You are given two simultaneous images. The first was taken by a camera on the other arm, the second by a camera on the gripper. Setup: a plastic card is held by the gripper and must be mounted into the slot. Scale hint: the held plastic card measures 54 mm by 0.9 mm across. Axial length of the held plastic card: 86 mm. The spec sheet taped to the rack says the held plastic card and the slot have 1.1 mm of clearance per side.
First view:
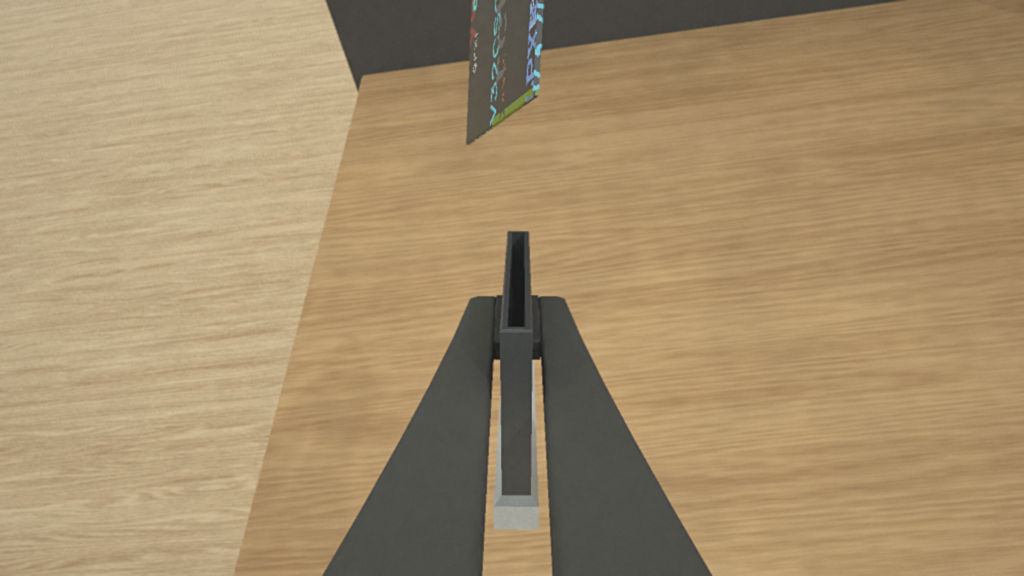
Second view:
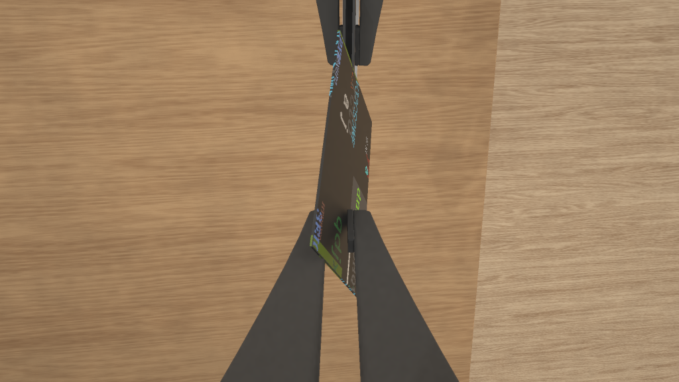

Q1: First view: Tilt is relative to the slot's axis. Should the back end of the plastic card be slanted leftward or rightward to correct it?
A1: It should be slanted leftward.
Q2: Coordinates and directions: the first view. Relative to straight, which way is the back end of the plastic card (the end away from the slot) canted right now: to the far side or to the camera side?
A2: Far side
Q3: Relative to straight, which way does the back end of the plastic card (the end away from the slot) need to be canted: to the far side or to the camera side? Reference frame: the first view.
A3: Camera side
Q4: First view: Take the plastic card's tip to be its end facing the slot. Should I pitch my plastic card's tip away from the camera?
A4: Yes.
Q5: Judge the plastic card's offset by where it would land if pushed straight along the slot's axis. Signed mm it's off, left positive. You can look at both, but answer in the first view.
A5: 4.5 mm
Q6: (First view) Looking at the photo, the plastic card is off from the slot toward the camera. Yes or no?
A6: Yes
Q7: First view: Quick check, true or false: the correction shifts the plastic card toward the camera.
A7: False
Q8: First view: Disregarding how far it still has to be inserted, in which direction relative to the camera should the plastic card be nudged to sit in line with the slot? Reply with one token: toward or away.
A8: away
